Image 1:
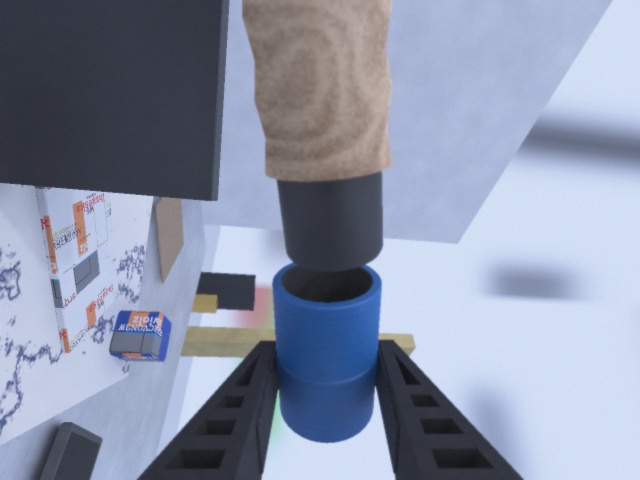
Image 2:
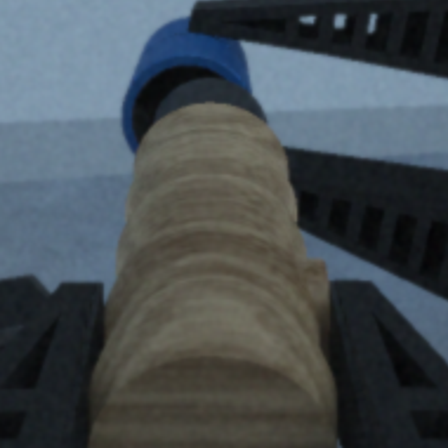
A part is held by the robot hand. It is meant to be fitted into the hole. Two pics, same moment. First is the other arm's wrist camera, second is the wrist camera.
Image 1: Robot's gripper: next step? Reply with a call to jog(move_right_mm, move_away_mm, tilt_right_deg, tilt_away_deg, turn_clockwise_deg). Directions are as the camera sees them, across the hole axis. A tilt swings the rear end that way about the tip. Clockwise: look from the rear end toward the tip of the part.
jog(-1.9, 4.7, 5, 1, 0)

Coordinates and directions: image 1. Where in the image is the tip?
(334, 249)

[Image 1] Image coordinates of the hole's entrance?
(326, 278)

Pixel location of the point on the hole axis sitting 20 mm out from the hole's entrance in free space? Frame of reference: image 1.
(327, 207)

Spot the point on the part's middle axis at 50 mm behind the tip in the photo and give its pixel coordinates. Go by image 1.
(316, 14)

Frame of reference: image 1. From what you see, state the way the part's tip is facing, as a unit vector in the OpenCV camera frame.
[0.08, 0.92, 0.38]

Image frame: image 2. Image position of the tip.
(210, 130)

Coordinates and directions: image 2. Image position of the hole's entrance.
(188, 119)

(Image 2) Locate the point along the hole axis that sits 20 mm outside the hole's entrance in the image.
(184, 151)

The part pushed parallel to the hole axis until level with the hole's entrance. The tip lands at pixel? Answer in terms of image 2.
(210, 115)

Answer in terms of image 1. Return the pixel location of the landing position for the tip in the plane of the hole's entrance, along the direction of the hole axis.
(334, 286)

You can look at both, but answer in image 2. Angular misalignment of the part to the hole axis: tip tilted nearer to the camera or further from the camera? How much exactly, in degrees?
Nearer, 5°
